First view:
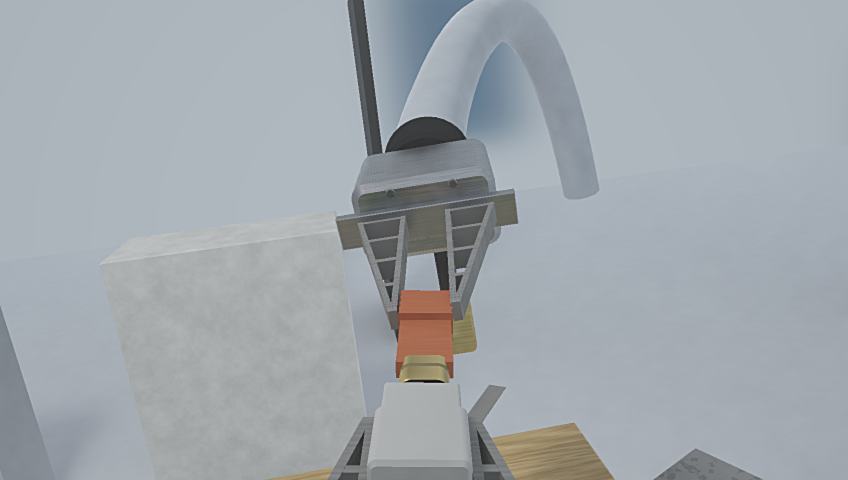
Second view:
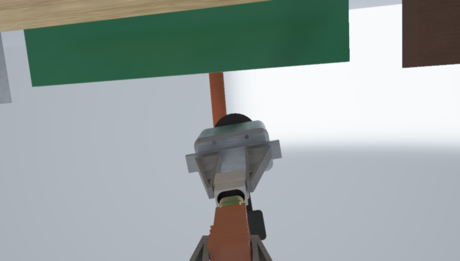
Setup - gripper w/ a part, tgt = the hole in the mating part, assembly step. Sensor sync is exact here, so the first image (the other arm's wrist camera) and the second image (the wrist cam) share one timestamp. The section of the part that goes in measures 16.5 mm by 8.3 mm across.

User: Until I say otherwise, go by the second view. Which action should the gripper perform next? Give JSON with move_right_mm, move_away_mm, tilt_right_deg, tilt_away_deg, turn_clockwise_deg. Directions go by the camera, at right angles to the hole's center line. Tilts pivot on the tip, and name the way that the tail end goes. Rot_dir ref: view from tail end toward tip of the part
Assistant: {"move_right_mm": -0.4, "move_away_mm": 0.6, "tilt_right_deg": 0, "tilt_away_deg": 0, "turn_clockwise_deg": 0}

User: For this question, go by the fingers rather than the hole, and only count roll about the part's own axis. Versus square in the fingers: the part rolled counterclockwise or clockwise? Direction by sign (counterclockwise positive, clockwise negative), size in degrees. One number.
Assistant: 10
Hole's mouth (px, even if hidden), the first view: (422, 403)
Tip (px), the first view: (424, 390)
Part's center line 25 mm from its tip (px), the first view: (425, 352)
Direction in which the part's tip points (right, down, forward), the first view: [-0.01, 0.31, -0.95]
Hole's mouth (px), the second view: (231, 198)
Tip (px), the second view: (231, 201)
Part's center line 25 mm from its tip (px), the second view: (231, 217)
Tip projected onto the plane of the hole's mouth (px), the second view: (231, 197)
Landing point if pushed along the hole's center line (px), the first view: (423, 405)
